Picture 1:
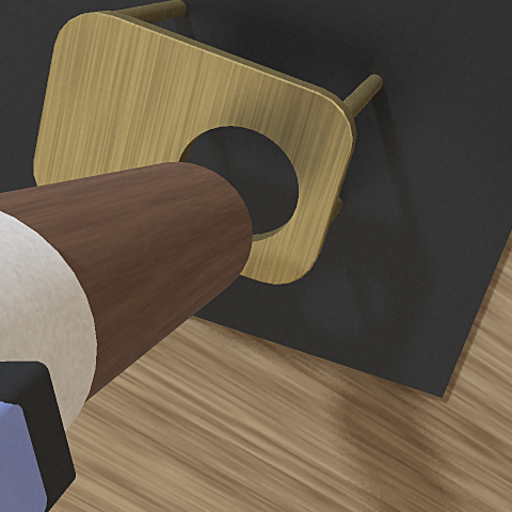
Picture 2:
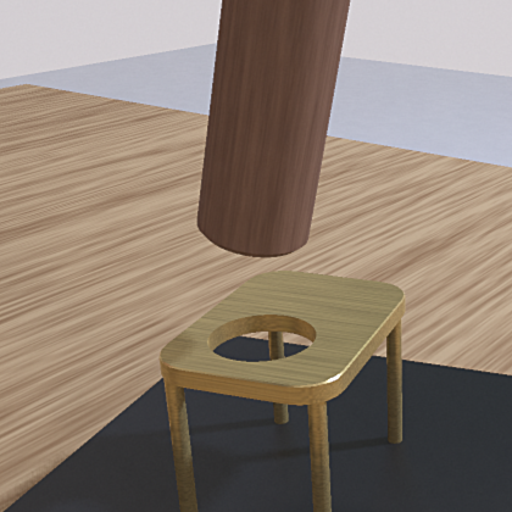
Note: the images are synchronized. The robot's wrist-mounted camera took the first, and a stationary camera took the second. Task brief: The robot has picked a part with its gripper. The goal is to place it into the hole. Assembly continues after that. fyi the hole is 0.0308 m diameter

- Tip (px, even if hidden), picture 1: [182, 231]
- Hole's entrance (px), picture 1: [237, 185]
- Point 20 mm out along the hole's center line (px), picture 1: [208, 212]
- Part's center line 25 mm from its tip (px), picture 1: [137, 252]
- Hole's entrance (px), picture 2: [262, 337]
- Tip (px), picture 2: [252, 235]
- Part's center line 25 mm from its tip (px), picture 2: [264, 150]
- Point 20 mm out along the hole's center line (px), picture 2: [257, 272]
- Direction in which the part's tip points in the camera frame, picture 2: [-0.22, 0.87, 0.45]
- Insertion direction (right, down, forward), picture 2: [-0.01, 0.92, 0.40]
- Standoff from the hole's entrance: 30.3 mm
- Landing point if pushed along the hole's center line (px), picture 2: [260, 334]
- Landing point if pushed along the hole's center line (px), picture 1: [230, 189]
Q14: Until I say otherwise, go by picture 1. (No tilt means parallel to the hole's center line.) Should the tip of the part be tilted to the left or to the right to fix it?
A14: The tip should be tilted to the right.
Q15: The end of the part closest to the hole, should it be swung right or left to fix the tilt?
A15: It should be swung right.
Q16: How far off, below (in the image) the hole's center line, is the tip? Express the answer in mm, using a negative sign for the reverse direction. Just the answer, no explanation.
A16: 0.9
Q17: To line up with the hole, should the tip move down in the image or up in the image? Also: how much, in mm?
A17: 0.9 mm up
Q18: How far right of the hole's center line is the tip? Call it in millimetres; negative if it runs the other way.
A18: -1.9
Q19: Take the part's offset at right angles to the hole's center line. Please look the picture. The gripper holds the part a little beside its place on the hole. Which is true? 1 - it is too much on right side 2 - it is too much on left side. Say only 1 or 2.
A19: 2
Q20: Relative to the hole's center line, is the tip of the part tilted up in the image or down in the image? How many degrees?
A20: 12° down
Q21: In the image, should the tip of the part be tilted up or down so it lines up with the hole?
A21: up
